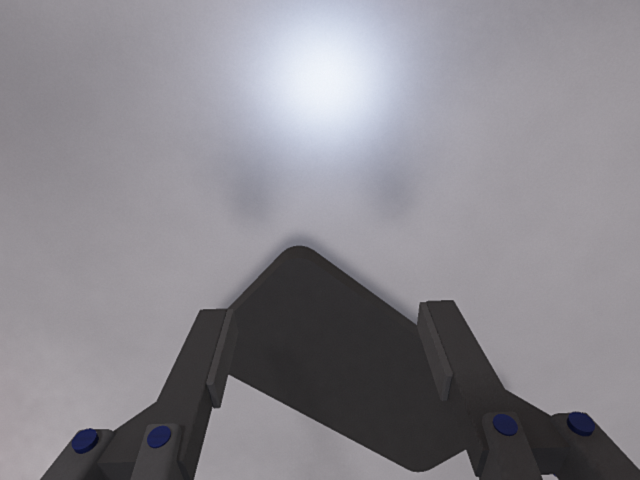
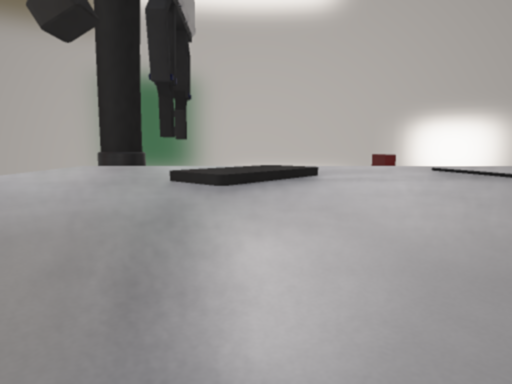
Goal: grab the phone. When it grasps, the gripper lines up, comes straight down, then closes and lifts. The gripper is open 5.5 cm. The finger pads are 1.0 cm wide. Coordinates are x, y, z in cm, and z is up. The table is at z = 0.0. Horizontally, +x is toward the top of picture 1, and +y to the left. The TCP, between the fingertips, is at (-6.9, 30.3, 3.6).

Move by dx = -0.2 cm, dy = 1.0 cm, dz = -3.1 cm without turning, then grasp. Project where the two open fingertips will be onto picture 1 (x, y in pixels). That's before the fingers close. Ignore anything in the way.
(225, 267) and (372, 261)

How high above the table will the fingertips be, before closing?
0.6 cm

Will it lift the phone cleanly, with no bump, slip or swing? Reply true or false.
false

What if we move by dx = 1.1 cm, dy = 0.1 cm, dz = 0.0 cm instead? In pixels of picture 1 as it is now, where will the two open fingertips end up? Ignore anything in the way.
(230, 290) and (420, 283)

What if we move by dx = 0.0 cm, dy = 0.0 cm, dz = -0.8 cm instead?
(240, 304) and (412, 297)
